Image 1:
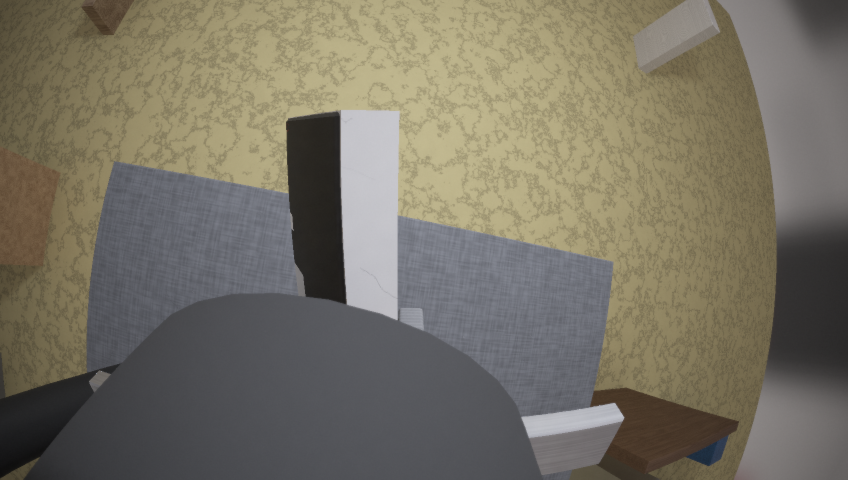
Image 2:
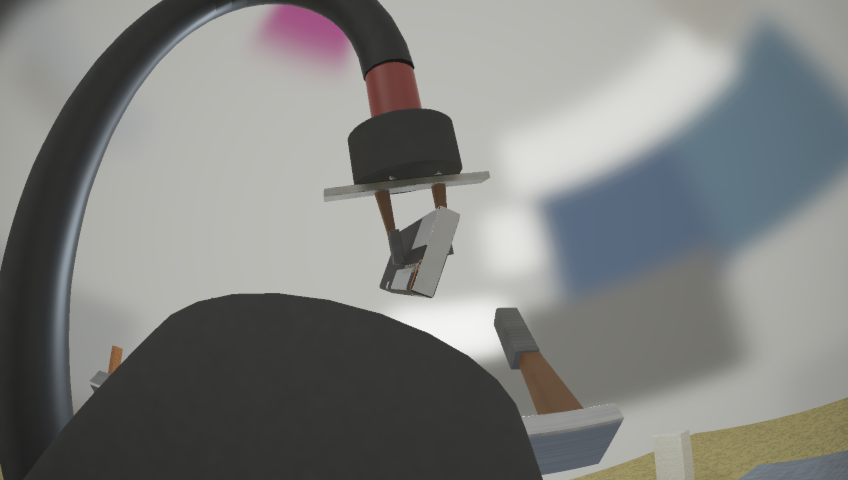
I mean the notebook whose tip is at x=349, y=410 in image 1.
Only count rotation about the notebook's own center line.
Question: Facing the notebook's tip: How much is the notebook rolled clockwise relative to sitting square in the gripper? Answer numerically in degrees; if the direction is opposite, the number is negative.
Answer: 31
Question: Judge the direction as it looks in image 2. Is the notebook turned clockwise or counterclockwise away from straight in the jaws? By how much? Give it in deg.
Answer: Clockwise, 31°
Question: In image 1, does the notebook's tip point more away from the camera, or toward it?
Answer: Away
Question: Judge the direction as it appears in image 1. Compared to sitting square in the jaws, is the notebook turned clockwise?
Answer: No
